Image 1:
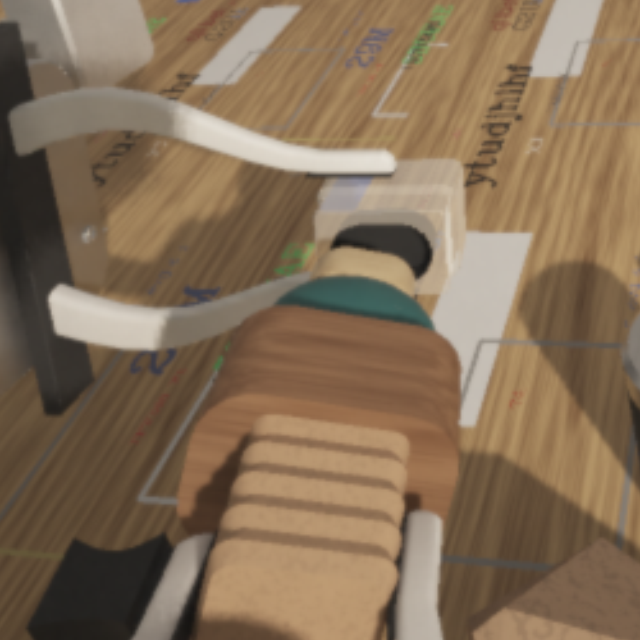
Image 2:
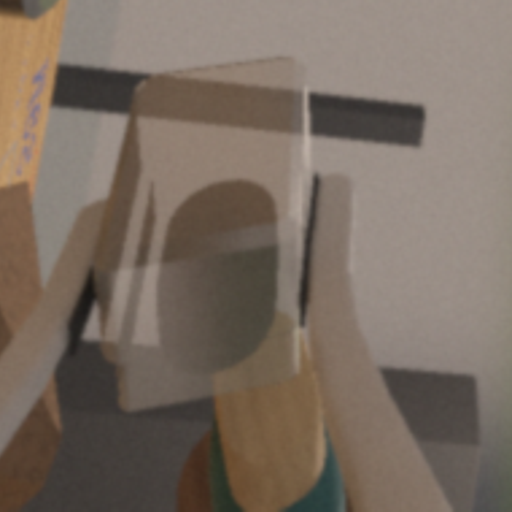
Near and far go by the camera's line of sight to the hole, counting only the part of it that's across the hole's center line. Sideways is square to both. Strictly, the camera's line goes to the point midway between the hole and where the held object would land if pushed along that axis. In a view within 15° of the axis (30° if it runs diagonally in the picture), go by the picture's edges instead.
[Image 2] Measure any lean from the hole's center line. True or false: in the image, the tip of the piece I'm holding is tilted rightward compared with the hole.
False
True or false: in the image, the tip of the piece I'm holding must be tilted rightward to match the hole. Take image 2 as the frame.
True
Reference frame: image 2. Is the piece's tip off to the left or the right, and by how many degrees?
The left, 2°
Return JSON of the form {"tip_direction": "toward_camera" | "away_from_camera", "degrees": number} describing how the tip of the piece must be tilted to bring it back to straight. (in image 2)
{"tip_direction": "away_from_camera", "degrees": 6}
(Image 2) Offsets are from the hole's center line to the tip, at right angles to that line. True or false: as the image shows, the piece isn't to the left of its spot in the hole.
True
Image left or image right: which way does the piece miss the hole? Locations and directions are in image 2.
Image right
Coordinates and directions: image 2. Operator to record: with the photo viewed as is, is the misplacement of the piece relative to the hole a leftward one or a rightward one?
Rightward
